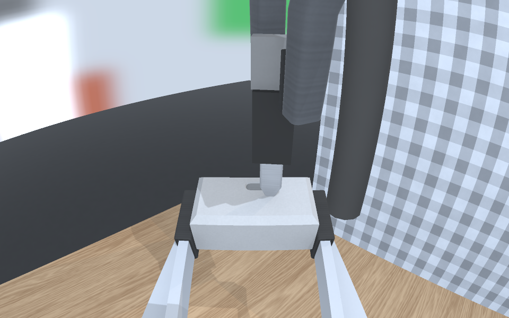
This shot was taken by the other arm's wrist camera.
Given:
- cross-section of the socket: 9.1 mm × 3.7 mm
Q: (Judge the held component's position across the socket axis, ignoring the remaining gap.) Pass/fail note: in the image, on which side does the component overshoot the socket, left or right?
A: Right
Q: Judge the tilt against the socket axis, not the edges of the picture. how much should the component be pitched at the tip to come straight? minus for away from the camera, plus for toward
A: -6°
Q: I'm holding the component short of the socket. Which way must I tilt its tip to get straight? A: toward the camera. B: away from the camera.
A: B
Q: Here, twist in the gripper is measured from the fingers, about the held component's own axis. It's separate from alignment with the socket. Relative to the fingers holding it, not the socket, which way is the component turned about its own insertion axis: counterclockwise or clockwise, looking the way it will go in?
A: Clockwise
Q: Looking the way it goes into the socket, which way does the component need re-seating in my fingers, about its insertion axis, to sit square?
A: Counterclockwise
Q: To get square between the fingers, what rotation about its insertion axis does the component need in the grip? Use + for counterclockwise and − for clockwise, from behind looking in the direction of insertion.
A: 26°
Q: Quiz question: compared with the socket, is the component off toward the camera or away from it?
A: Toward it
